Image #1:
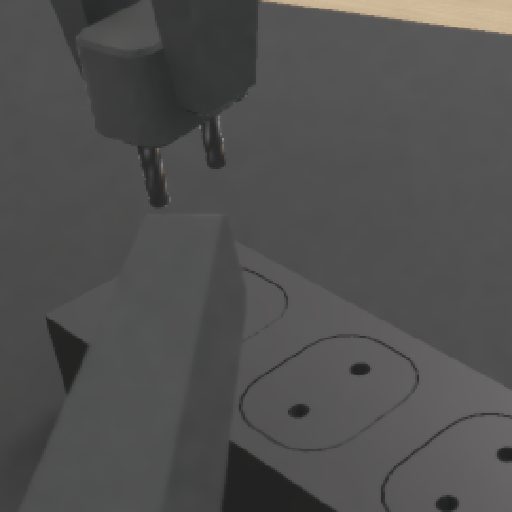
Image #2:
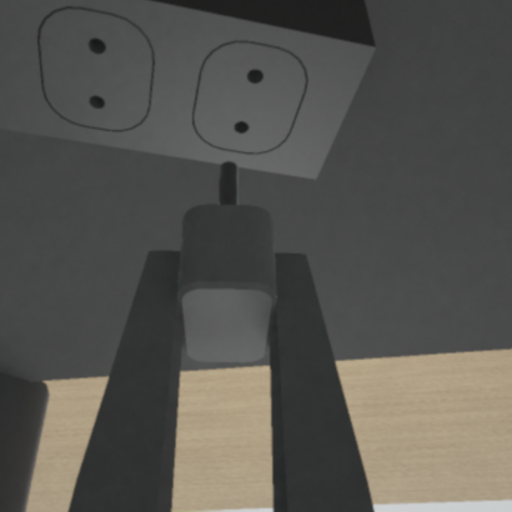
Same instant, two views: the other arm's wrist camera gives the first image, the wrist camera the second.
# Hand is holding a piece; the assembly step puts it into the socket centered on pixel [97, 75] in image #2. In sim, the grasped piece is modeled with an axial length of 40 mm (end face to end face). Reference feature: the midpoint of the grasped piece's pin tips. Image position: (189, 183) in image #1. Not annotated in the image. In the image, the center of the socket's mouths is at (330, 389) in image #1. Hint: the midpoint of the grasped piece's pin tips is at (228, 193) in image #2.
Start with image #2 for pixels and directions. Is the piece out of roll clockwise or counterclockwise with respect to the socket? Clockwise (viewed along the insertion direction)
counterclockwise
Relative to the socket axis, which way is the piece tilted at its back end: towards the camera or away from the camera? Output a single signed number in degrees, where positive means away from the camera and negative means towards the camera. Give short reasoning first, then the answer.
If it were straight, the piece would be seen about 46° from end-on
It's seen about 46° from end-on
Its back end leans 46 - 46 = 0°
So: 0
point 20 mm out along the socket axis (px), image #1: (321, 320)
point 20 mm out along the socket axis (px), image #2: (85, 120)
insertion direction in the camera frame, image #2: [0.00, -0.82, 0.57]
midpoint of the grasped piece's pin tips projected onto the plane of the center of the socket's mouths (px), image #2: (230, 95)
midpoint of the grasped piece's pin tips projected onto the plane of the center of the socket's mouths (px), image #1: (215, 326)
